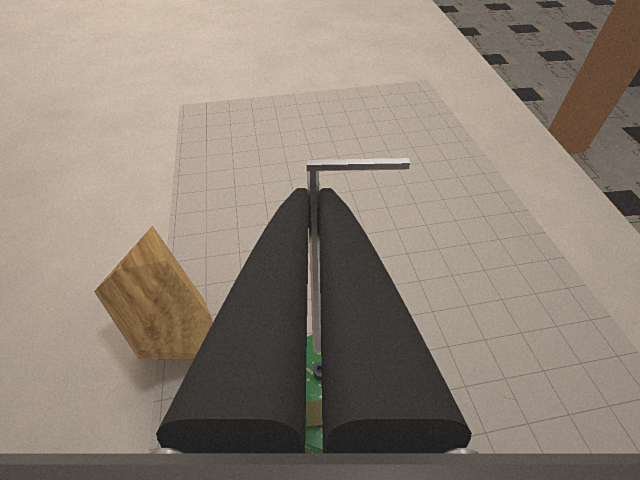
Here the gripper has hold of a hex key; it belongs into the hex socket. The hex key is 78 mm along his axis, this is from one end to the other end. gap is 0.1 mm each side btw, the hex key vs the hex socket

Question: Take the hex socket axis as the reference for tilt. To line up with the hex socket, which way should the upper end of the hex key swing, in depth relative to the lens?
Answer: Toward the lens
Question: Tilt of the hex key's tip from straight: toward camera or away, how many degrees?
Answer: Toward, 17°
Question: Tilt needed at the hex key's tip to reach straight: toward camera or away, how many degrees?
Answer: Away, 17°
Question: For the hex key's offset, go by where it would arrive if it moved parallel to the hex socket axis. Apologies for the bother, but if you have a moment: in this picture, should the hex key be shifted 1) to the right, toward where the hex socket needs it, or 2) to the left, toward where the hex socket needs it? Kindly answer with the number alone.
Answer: 1
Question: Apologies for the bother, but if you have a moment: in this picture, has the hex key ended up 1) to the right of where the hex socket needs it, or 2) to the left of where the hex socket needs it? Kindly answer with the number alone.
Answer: 2
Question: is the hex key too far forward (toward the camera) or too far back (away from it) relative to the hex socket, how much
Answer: too far forward, 4 mm
